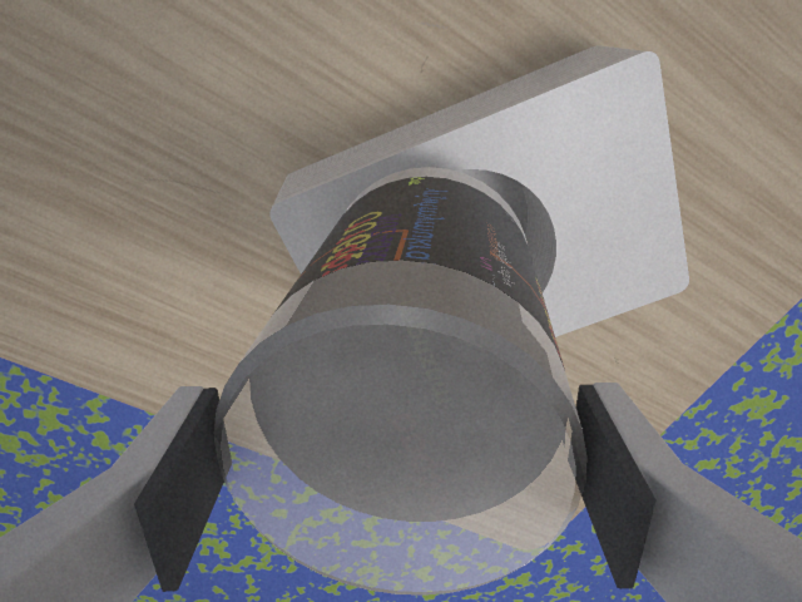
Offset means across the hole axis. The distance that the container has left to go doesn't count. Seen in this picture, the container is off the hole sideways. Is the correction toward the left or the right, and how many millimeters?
Toward the right, 11.1 mm
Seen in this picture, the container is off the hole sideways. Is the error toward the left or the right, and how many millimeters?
Toward the left, 11.1 mm
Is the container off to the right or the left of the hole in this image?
The left
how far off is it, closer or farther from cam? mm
closer, 10.2 mm
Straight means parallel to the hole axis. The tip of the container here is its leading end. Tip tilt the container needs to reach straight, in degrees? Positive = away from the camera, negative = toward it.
-5°
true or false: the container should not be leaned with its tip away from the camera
true
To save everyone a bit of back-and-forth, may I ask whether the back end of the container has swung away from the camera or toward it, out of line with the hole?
Toward
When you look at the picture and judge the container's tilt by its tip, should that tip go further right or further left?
The tip should go further left.
